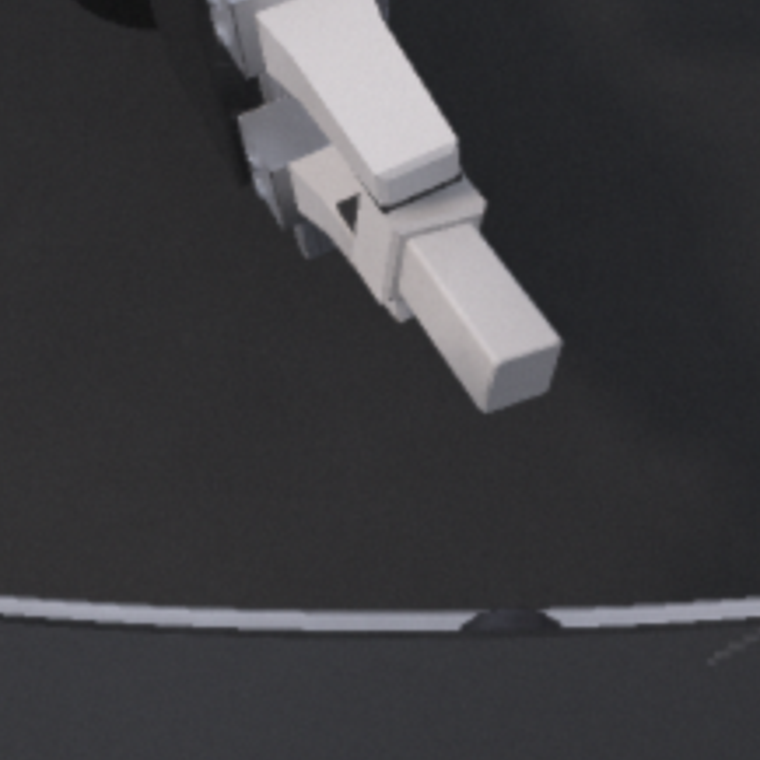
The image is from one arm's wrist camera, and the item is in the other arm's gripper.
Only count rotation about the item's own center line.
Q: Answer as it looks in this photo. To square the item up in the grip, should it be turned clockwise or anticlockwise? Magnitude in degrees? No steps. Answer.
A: Anticlockwise, 14°
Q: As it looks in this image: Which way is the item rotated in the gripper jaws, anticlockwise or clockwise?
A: Clockwise
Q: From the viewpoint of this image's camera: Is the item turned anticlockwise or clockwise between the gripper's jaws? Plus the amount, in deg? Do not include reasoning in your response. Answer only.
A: Clockwise, 14°
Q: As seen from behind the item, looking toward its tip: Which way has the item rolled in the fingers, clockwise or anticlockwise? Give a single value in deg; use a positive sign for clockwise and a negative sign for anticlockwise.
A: -14
